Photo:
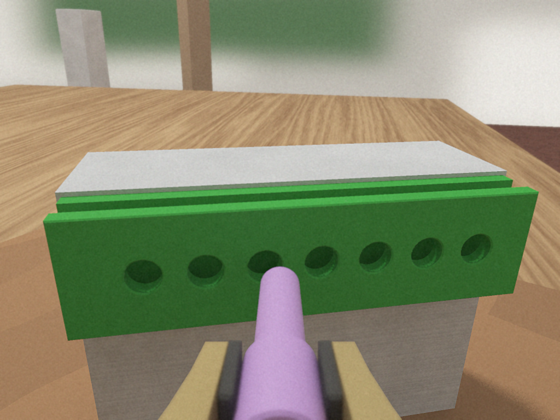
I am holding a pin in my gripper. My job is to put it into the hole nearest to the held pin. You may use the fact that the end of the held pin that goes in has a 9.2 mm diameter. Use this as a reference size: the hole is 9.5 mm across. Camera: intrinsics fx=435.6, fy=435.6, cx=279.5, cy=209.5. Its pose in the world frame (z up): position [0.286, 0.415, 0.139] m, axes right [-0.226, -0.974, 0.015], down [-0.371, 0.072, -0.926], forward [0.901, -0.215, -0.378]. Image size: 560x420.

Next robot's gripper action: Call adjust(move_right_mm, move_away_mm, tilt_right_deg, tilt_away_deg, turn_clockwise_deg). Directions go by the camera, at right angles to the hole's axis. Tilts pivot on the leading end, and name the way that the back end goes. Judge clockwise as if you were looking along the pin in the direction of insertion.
adjust(-2.2, 1.0, 8, 12, 0)
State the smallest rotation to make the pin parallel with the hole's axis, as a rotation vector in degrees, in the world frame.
[0, -9, 11]
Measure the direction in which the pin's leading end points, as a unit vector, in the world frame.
[0.96, -0.23, -0.15]
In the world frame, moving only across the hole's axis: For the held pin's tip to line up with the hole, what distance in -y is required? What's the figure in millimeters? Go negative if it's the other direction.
-1.8
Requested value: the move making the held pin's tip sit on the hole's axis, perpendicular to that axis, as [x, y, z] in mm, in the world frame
[0.1, 1.8, -1.6]
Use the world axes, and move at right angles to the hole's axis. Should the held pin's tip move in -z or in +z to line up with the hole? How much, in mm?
-z, 1.6 mm
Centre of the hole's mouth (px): x=265, y=267
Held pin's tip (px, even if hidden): x=280, y=283
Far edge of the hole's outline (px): x=270, y=281
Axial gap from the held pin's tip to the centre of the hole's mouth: 11.0 mm
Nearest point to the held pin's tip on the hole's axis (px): x=272, y=289
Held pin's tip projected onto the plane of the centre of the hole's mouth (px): x=272, y=261
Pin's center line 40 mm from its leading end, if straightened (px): x=328, y=417
